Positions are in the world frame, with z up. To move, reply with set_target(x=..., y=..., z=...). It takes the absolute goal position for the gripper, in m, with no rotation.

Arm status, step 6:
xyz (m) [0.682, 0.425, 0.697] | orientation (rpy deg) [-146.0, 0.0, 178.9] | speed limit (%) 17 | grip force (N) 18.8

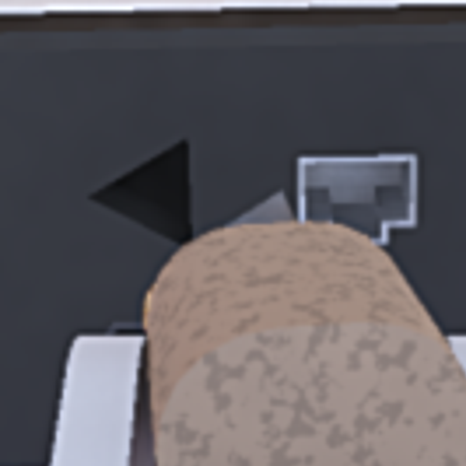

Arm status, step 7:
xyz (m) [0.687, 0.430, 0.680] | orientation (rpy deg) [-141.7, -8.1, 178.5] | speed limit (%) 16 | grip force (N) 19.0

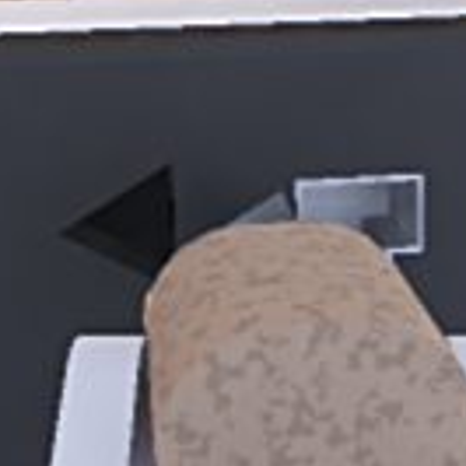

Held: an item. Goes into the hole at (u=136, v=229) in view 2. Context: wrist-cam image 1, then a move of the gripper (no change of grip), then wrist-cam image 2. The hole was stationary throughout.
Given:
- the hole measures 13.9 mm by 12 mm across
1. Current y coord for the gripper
0.430

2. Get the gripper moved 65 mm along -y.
set_target(x=0.687, y=0.365, z=0.680)

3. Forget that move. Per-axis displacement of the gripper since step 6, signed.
[0.005, 0.005, -0.017]
